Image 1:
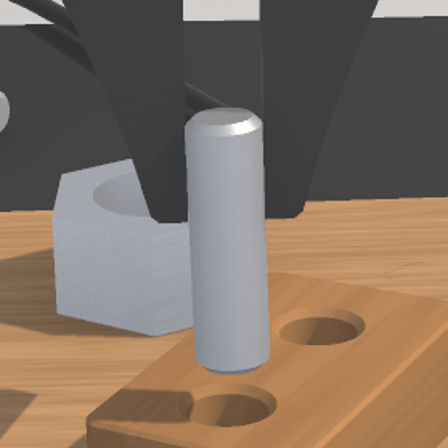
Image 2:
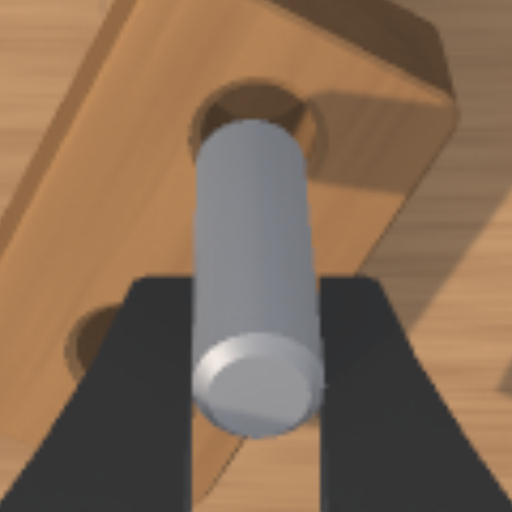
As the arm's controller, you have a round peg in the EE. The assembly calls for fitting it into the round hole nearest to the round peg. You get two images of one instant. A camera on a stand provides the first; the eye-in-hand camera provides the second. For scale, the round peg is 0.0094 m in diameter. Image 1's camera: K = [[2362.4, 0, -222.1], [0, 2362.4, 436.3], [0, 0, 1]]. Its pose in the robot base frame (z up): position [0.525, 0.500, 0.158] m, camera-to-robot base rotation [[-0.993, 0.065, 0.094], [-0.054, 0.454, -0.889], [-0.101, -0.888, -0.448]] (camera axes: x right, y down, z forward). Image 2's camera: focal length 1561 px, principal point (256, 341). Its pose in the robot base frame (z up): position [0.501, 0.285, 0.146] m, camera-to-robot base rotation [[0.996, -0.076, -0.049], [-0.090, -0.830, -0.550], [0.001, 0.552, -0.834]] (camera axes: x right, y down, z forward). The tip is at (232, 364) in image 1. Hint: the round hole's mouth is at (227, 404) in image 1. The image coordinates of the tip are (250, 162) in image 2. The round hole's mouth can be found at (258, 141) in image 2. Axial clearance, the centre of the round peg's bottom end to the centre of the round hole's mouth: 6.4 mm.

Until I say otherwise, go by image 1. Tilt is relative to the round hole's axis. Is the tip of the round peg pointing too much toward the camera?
Yes

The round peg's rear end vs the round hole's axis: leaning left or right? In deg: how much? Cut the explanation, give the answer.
Left, 1°

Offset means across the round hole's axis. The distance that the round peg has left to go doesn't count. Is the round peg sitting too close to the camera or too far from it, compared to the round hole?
Too close

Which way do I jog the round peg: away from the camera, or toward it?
away
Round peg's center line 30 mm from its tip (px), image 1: (223, 140)
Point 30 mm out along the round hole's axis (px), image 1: (223, 189)
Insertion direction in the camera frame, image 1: [0.10, 0.89, 0.45]
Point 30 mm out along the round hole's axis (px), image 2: (259, 319)
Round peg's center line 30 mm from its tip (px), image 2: (258, 369)
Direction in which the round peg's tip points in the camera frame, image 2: [-0.02, -0.59, 0.81]
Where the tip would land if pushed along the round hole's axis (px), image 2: (250, 130)
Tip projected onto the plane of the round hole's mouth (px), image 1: (233, 408)
